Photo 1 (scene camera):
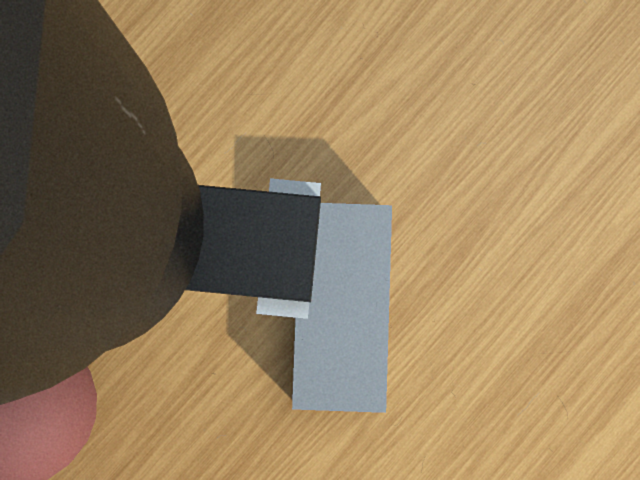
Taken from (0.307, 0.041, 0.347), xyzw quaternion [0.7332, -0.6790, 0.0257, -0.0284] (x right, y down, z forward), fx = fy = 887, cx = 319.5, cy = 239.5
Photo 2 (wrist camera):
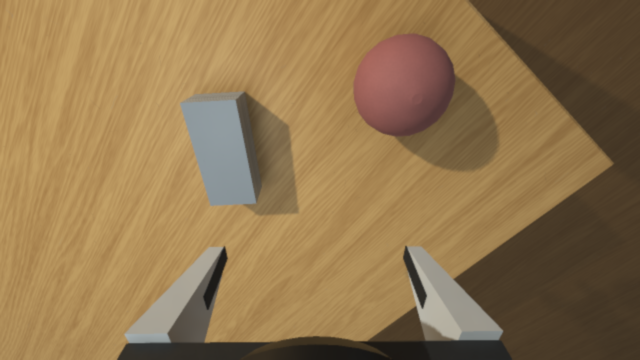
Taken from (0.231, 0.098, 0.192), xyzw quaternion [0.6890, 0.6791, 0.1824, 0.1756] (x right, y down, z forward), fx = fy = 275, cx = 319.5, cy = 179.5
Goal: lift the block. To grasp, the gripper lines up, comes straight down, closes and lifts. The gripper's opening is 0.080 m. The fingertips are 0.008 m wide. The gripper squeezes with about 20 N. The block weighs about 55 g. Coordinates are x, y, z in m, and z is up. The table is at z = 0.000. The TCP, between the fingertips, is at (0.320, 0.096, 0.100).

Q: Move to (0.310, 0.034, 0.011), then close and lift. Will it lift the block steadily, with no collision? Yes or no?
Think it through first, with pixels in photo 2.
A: Open fingertips: (172, 153) and (284, 153)
Their height above the table: 0.011 m
Way in: clear.
The fingers overlap it by 0.013 m from their tips.
Width at the pads: 0.033 m
Once gripped, the pads press on it head-on.
Weight: about 55 g
Center of mass: (226, 151), 0.002 m horizontally from the middle of where it's gripped
The pads can hold that.
Answer: Yes

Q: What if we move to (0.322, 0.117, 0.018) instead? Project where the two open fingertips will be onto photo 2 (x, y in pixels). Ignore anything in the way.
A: (289, 170) and (401, 170)

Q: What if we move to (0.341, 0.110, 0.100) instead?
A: (263, 283) and (426, 282)

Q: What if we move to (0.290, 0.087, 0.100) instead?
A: (189, 196) and (391, 196)

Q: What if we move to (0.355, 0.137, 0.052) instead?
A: (318, 238) and (438, 238)

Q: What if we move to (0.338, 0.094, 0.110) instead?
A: (223, 298) and (401, 297)

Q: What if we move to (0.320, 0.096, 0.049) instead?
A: (250, 192) and (380, 192)

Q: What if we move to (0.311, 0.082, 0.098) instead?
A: (191, 234) and (373, 234)
